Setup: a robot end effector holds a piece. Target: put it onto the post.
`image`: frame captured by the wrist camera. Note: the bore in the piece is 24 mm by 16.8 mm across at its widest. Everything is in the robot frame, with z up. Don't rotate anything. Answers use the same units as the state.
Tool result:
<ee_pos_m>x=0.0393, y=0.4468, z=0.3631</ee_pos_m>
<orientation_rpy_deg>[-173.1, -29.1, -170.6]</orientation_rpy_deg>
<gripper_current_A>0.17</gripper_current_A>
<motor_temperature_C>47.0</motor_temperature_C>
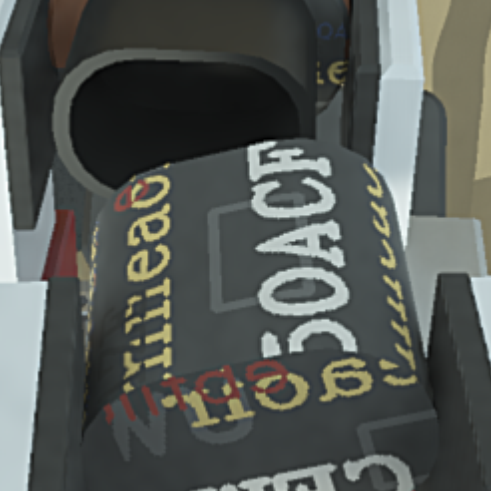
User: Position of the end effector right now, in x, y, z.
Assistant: x=0.0393, y=0.4468, z=0.3631
